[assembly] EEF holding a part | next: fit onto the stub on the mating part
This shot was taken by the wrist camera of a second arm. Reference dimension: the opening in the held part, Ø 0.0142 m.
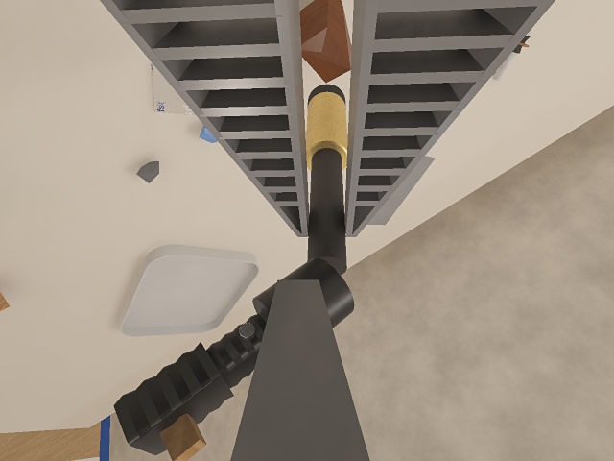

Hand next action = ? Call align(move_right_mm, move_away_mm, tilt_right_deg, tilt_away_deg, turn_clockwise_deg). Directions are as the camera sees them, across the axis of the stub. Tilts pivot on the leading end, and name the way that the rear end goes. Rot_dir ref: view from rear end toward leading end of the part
align(-1.4, 2.1, 48, 7, 0)
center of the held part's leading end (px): [331, 285]
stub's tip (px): [326, 267]
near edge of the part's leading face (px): [333, 266]
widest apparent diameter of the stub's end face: 40 px
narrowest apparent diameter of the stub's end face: 21 px
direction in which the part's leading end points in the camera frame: [0.77, -0.48, 0.42]
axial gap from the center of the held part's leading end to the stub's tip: 0.008 m
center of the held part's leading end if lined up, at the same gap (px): [327, 288]
